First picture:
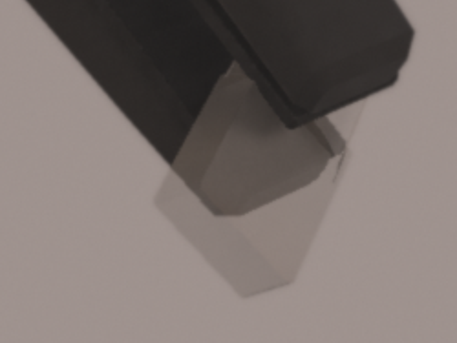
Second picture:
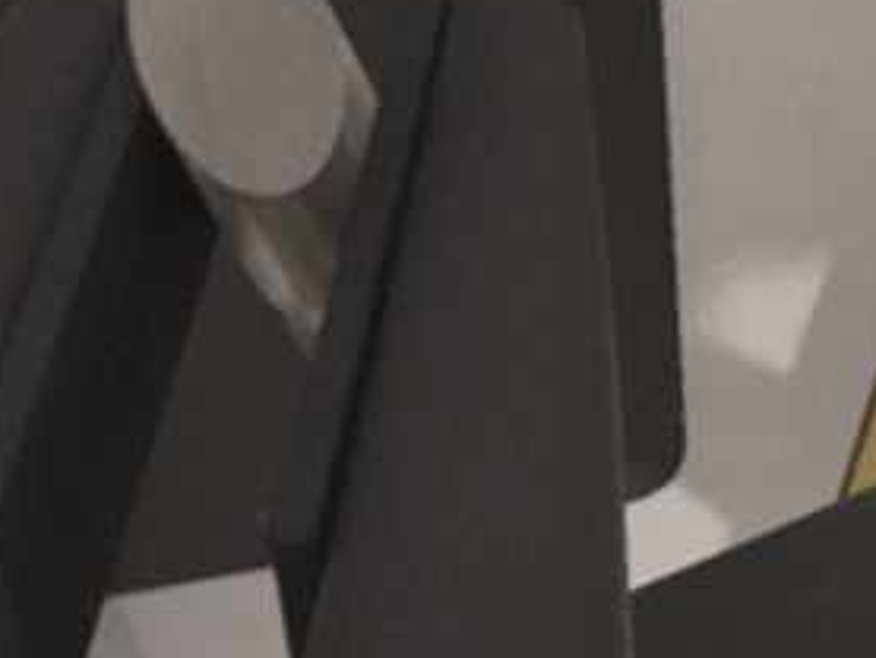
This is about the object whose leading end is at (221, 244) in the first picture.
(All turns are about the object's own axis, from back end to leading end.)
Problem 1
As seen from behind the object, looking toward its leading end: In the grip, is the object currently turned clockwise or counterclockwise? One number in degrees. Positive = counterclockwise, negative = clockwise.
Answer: +25
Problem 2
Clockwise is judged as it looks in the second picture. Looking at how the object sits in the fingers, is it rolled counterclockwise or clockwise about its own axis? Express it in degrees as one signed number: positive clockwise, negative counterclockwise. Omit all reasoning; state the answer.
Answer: -25
